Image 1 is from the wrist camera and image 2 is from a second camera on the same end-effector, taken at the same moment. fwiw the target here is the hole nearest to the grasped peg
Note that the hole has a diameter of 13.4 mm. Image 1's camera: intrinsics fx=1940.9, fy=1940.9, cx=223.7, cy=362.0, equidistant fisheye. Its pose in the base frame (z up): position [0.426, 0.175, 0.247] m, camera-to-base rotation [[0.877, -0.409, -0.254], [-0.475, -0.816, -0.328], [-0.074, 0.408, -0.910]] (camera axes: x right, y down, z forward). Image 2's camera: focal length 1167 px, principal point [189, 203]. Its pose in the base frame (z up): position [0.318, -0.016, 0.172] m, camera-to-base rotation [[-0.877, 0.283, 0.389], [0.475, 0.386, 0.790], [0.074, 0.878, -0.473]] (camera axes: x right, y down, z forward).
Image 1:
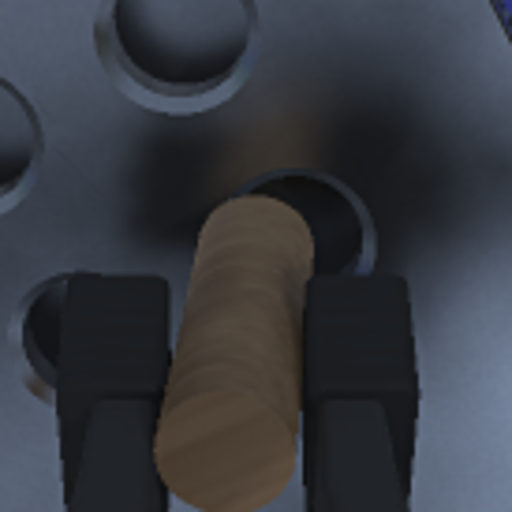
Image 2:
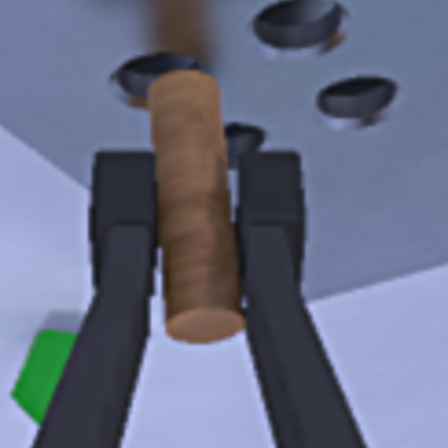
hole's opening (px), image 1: [295, 244]
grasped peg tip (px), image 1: [255, 249]
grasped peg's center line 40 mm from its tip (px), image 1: [224, 453]
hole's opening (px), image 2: [159, 82]
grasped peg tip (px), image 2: [183, 92]
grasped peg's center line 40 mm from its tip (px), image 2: [204, 325]
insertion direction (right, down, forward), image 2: [-0.07, -0.88, 0.47]
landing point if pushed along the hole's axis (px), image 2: [182, 81]
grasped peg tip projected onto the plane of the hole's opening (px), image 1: [257, 241]
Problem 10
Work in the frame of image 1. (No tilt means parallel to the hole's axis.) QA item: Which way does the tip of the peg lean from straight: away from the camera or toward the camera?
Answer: The tip leans 3° toward the camera.
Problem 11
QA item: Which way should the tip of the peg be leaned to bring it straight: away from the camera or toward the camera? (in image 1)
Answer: The tip should be leaned 3° away from the camera.
